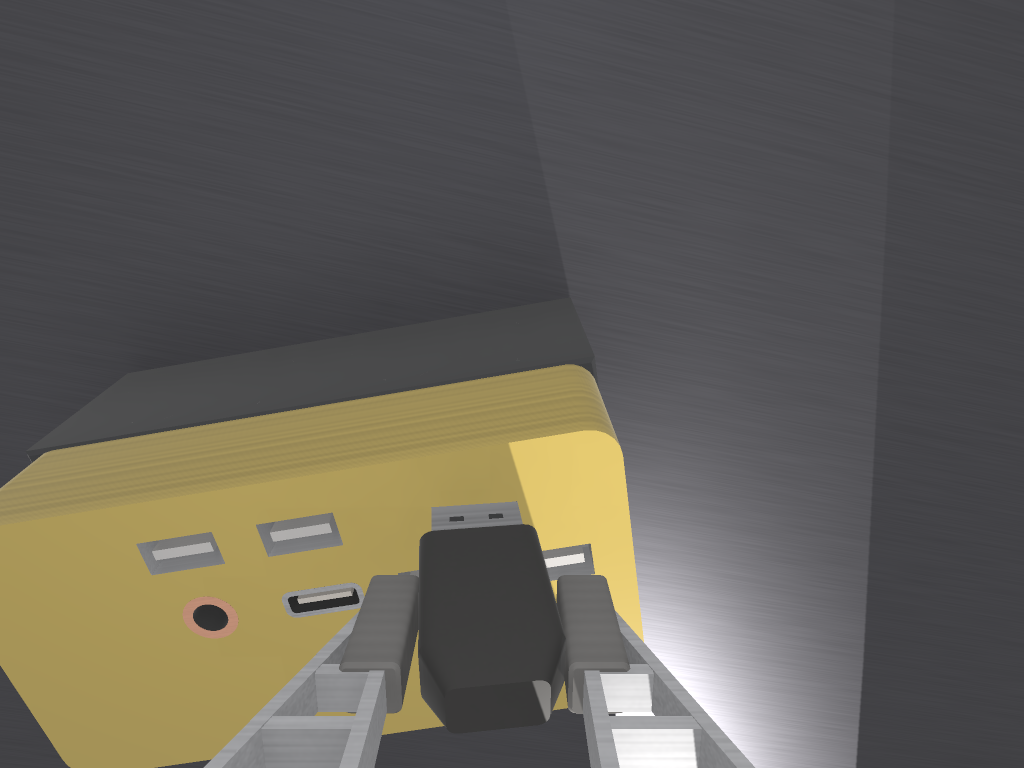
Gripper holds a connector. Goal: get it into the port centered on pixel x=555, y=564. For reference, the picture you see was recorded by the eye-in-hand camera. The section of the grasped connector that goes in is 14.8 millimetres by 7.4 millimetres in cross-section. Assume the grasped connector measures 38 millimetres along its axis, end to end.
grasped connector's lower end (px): (474, 521)
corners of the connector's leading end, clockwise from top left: (431, 506), (517, 500), (517, 536), (433, 542)
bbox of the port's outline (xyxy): [515, 543, 595, 585]
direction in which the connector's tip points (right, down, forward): [-0.12, -0.37, 0.92]
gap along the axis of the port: 10.2 mm
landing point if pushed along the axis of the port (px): (475, 489)
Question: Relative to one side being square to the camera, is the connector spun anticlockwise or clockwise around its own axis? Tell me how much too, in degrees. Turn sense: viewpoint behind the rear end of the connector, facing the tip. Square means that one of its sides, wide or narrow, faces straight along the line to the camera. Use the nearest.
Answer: clockwise, 5°
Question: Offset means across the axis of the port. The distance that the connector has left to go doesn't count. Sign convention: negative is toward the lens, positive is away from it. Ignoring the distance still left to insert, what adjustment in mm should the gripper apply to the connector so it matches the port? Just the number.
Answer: 19.0
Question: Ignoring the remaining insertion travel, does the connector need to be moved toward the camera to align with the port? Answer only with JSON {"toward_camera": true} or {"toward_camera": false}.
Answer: {"toward_camera": false}
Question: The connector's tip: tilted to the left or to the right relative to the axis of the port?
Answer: left
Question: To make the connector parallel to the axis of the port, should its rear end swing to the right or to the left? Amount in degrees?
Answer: left, 5°
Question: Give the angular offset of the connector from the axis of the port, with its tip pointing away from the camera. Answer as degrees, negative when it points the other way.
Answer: 1
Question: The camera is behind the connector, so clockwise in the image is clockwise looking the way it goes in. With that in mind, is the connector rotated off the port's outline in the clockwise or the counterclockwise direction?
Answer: It's rotated off in the clockwise direction.
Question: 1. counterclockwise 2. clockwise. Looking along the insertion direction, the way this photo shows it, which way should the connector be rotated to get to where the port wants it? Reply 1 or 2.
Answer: 1
